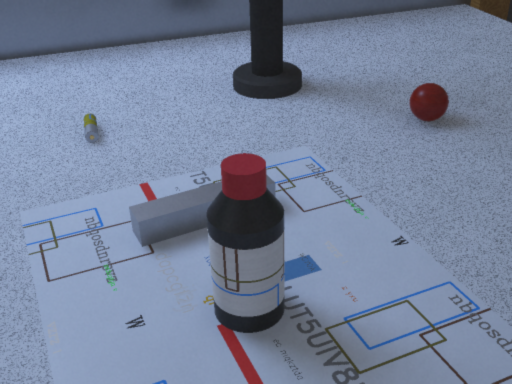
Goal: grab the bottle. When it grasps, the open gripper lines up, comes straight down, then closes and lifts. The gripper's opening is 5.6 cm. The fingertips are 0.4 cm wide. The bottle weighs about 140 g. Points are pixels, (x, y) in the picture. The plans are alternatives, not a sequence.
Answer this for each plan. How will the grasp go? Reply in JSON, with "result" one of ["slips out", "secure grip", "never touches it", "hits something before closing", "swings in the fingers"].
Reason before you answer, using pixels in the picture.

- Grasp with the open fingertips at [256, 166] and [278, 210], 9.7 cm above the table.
Way in: clear.
The fingers overlap it by 2.0 cm from their tips.
They meet a corner or a slope.
That's too steep for friction to hold.
Answer: {"result": "slips out"}

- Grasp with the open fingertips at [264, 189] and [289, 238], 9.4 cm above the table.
Way in: a finger hits the bottle at [260, 158].
Answer: {"result": "hits something before closing"}
